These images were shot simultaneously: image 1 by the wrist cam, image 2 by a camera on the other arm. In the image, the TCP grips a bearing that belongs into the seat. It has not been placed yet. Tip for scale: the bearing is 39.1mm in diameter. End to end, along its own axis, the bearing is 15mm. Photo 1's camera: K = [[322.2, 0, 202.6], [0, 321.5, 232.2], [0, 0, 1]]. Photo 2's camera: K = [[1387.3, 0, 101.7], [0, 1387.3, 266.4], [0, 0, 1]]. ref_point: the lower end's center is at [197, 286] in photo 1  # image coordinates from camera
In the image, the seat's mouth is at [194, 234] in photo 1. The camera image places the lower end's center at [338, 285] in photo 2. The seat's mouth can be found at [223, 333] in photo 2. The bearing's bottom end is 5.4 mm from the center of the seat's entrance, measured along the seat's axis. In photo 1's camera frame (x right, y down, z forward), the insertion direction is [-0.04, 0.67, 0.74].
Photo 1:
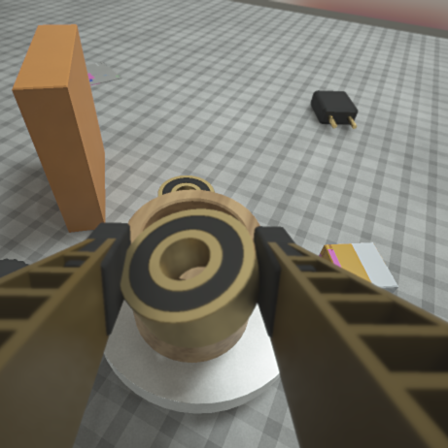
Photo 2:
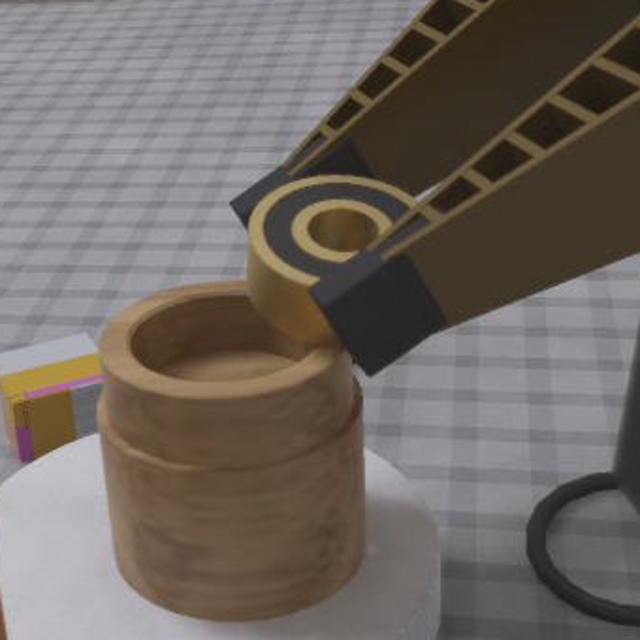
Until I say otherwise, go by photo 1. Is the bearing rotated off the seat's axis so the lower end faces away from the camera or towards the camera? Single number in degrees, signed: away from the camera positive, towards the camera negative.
0.3

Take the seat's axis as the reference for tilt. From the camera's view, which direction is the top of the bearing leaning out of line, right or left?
Left

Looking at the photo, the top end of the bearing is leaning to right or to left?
left

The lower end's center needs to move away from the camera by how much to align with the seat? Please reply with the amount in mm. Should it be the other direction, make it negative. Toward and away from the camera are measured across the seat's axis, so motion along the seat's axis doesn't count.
26.4

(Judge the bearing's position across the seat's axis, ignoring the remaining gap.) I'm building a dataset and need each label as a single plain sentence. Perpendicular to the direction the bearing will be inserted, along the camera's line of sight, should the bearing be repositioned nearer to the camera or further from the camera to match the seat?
It should be repositioned further from the camera.
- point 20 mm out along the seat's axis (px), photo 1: [195, 195]
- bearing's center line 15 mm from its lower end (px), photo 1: [184, 258]
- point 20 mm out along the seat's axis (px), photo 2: [217, 247]
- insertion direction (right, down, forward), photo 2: [0.10, 0.90, 0.41]
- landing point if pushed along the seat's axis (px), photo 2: [338, 307]
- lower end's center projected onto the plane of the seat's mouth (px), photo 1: [197, 295]

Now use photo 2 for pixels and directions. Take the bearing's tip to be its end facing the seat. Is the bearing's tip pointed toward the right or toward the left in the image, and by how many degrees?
Toward the left, 4.9°
